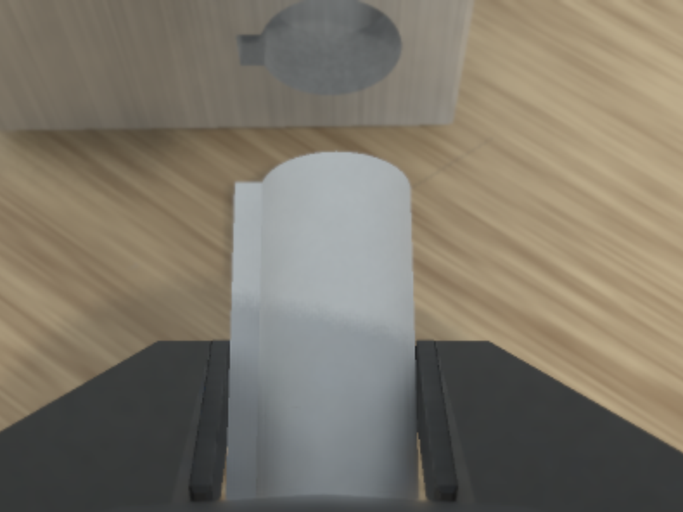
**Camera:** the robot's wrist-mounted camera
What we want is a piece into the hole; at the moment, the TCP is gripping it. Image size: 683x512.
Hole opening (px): (330, 49)
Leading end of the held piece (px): (335, 192)
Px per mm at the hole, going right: 8.5
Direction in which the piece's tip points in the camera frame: [0.00, -0.96, 0.29]
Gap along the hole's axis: 23 mm
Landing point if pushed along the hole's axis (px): (334, 9)

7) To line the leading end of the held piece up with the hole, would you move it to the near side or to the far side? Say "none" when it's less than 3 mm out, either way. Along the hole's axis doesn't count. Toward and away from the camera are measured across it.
Far side

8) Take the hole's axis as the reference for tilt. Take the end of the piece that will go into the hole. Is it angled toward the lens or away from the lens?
Toward the lens

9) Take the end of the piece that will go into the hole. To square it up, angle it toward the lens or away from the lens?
Away from the lens

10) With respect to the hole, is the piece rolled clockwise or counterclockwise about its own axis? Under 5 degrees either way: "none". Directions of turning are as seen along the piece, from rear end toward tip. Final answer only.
none
